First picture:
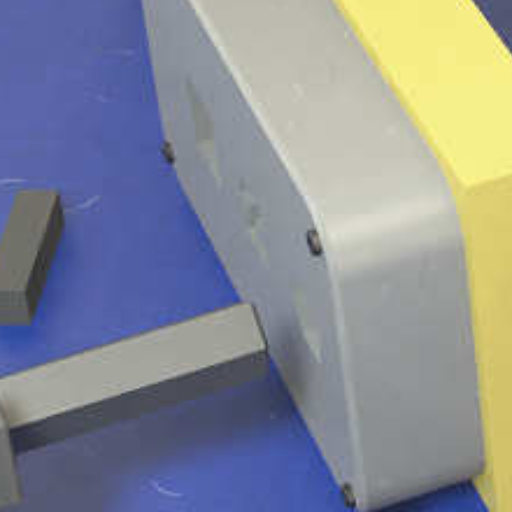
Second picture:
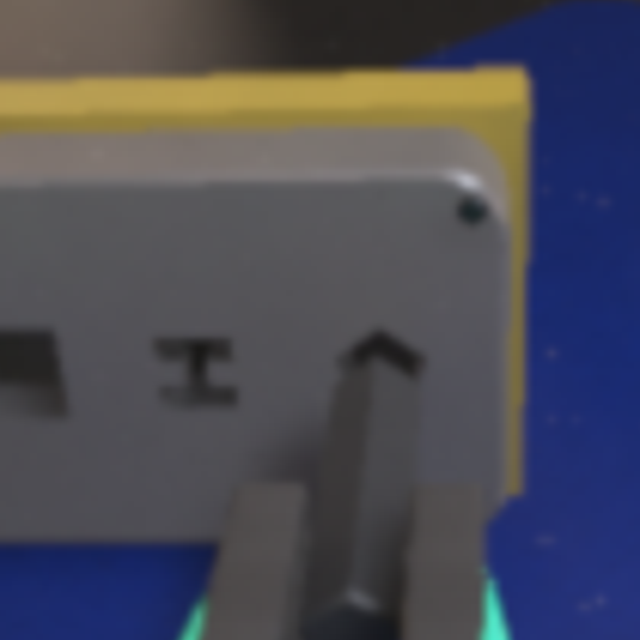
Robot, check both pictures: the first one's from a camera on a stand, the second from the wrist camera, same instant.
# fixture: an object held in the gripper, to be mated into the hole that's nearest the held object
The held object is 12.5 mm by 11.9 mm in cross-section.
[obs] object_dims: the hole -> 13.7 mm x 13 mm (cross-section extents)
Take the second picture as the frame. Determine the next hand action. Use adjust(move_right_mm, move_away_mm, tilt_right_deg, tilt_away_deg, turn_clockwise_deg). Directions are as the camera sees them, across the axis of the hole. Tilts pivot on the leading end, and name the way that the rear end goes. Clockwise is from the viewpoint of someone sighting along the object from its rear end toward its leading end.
adjust(0.1, 0.1, 0, 0, 0)
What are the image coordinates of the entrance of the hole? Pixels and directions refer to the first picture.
(306, 319)
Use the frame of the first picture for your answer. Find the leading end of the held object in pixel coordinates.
(259, 333)
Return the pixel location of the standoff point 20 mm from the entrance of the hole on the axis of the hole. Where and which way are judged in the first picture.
(183, 357)
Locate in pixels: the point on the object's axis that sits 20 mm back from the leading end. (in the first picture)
(134, 372)
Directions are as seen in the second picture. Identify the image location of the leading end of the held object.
(378, 395)
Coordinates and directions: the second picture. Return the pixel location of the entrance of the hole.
(381, 372)
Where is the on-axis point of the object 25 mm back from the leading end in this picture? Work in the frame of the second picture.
(369, 483)
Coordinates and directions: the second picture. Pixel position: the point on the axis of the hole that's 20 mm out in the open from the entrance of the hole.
(374, 436)
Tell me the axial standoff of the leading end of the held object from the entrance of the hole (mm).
7.8 mm
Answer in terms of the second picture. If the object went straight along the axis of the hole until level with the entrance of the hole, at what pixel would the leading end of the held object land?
(380, 371)
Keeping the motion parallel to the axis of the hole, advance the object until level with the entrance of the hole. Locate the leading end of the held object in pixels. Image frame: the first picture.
(306, 318)
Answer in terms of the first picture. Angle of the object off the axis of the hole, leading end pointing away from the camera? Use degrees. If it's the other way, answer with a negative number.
0
